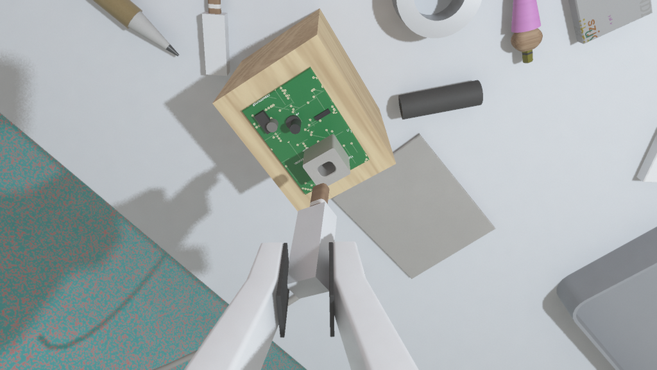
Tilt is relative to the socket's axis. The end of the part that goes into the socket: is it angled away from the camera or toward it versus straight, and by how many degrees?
Toward the camera, 14°
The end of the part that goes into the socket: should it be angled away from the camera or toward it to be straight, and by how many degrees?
Away from the camera, 14°
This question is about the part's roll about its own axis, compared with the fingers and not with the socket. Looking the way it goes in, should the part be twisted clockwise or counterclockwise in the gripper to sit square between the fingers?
It should be twisted clockwise in the gripper.
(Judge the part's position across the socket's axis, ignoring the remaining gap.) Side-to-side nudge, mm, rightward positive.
2.3 mm
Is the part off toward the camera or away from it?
away
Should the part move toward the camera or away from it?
toward
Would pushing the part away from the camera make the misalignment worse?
Yes
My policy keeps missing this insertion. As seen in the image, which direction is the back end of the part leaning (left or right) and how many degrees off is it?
Left, 5 degrees
